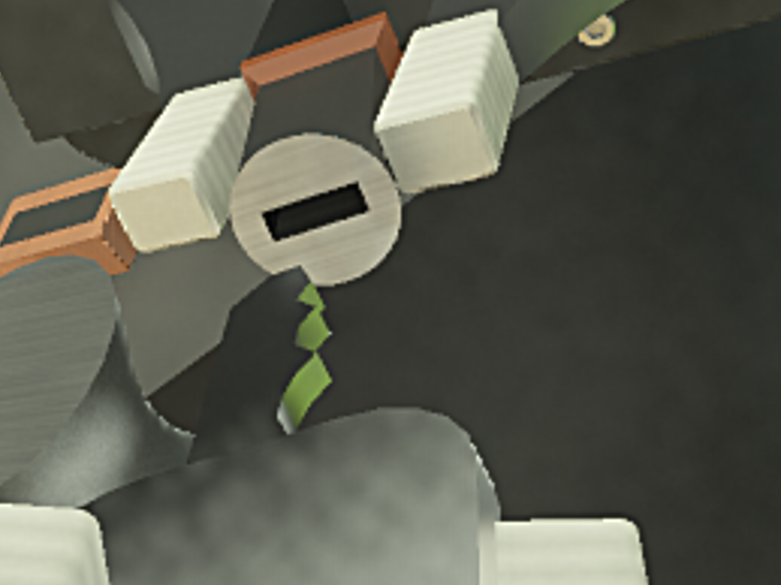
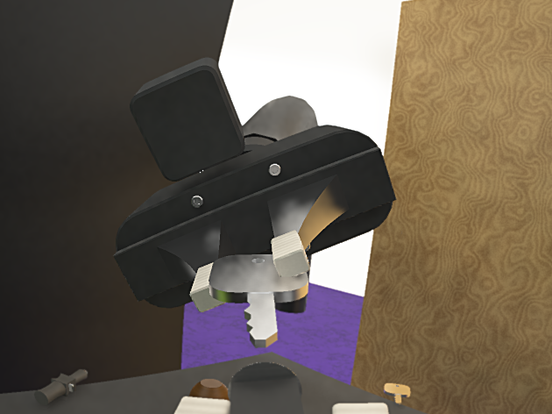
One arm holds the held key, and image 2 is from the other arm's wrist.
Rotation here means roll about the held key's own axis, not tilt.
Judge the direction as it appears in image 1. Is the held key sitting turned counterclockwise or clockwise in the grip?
Counterclockwise
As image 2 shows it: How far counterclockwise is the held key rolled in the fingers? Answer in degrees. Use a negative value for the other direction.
-22
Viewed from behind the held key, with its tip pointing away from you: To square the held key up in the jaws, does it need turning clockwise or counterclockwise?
Clockwise
